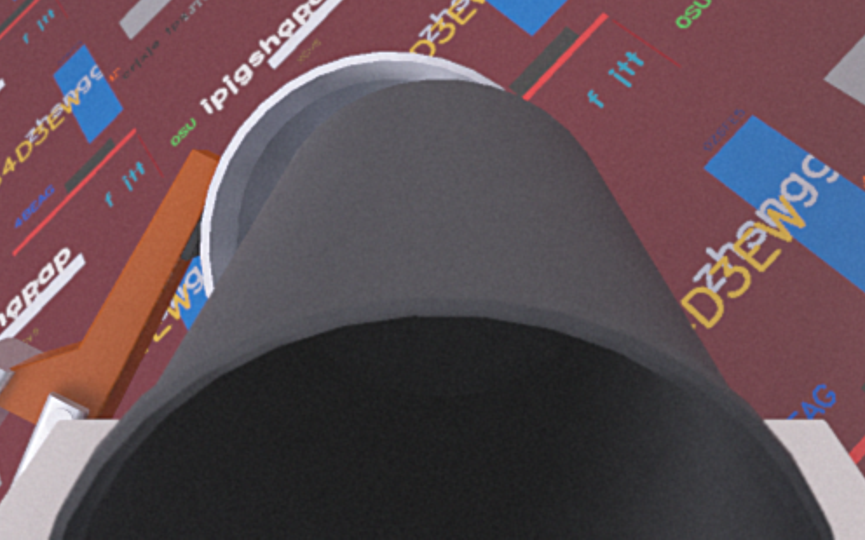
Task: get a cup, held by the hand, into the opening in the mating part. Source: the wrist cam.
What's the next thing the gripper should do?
Tilt the cup's tail end 22° toward the top of the picture, pivoting on its leading end. Move the cup 7.3 mm to the left. Then guide it straight in.
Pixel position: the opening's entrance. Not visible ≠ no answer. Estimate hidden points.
(391, 240)
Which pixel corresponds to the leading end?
(441, 244)
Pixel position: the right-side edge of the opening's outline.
(572, 240)
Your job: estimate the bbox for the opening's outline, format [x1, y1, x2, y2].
[209, 60, 572, 429]
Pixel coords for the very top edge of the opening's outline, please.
(392, 60)
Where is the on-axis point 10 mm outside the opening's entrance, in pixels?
(391, 243)
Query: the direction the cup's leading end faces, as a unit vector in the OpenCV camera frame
[0.00, -0.24, 0.97]
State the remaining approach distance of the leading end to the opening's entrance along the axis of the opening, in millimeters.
Unclear when looking along the axis: roughly 9 to 29 mm. A look from the side would help.
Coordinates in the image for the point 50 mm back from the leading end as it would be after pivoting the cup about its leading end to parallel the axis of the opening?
(456, 265)
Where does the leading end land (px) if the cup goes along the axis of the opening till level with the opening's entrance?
(438, 241)
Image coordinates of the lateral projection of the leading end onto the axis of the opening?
(391, 244)
